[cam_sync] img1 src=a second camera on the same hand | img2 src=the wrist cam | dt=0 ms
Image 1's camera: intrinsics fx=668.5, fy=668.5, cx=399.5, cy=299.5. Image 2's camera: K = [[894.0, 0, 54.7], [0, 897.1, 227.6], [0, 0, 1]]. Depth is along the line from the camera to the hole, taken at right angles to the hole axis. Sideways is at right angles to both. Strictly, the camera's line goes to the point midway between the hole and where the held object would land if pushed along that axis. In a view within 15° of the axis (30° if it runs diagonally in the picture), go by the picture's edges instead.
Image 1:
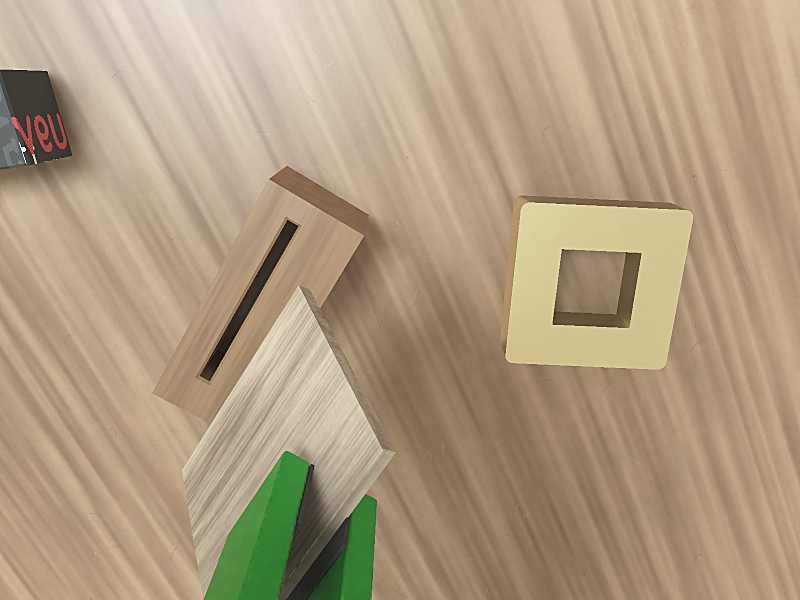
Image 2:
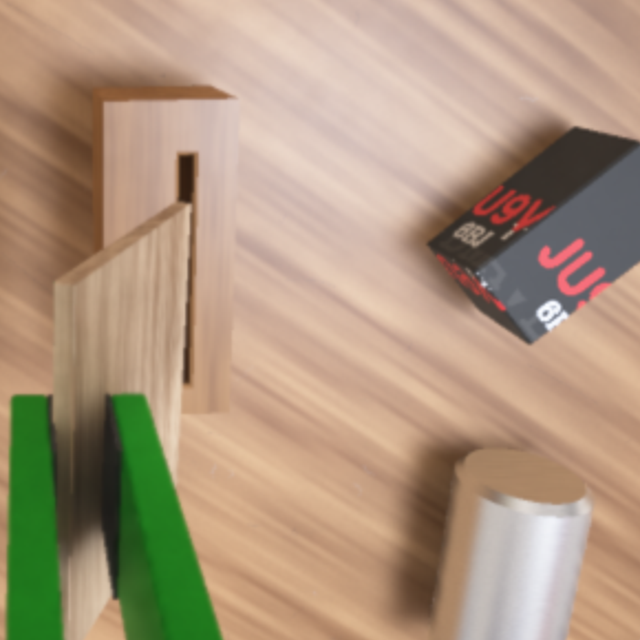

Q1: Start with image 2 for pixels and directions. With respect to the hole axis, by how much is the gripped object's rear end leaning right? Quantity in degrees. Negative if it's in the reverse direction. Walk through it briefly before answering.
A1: Leading end at (176, 349)
30 mm back along its center line: (109, 426)
If it were straight, that would be at (215, 438)
The difference has a component of 89.4 px left
At about 7.68 px/mm, that's 89.4 / 7.68 = 11.6 mm
Its rear end leans asin(11.6 / 30) = 23° that way, so its leading end points right
Answer: -23

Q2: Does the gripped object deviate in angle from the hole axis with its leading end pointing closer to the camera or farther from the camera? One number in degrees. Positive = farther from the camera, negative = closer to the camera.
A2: 14

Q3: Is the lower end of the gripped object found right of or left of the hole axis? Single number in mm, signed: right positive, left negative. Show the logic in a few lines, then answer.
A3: Leading end at (176, 349), hole at (185, 274)
Gap along the axis ≈ 38.1 mm
Pushed straight in, it lands at (144, 277)
Its miss has a component of 37.8 px left
Scale that way ≈ 4.97 px/mm
Offset = 37.8 / 4.97 = 7.6 mm
Answer: -7.6

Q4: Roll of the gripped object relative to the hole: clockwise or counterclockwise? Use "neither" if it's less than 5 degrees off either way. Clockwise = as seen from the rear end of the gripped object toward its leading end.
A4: neither
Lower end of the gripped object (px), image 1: (243, 383)
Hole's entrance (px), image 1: (246, 304)
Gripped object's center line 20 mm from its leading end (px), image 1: (264, 451)
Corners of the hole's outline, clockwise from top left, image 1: (287, 220), (298, 226), (209, 382), (198, 377)
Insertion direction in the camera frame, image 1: [0.00, -0.31, 0.95]
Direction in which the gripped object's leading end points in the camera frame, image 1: [-0.37, -0.51, 0.78]
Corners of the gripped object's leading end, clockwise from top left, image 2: (174, 201), (191, 203), (177, 486), (162, 483)
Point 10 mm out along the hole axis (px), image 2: (194, 290)
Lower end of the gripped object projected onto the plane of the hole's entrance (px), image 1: (276, 319)
